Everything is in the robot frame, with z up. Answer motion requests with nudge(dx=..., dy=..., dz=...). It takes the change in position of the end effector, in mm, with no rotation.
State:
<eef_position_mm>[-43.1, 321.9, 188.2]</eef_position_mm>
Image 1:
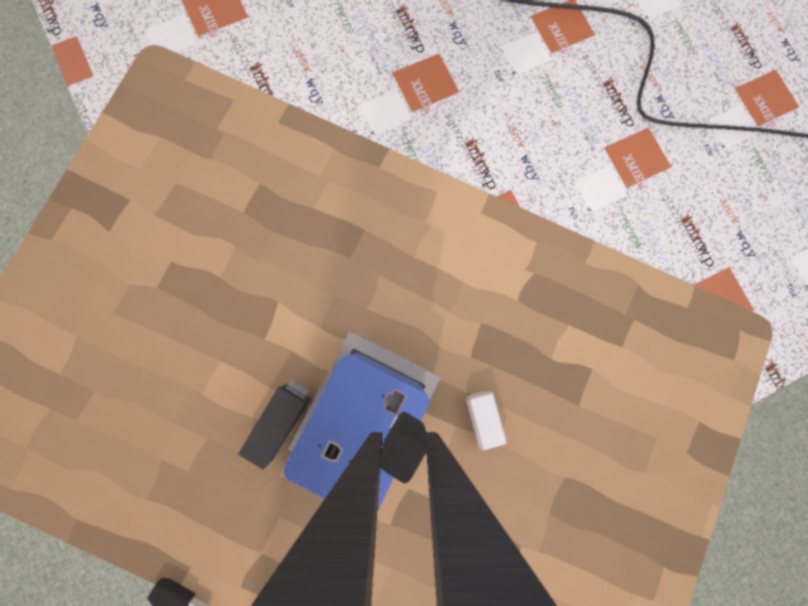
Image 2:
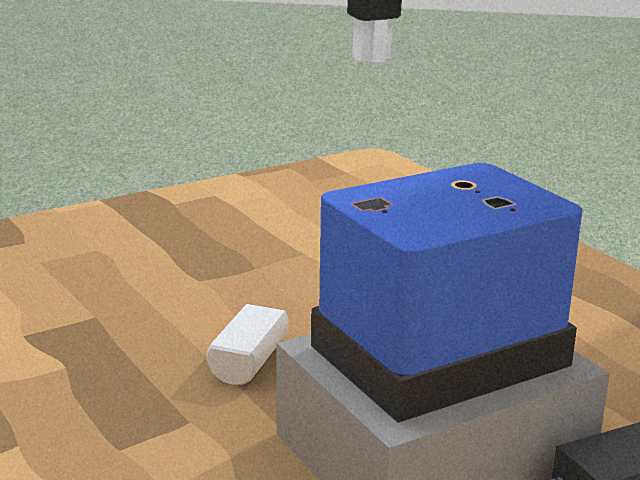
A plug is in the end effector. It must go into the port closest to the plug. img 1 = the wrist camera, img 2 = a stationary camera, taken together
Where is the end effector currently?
[-43.1, 321.9, 188.2]

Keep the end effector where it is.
nudge(dx=0.0, dy=0.0, dz=0.0)
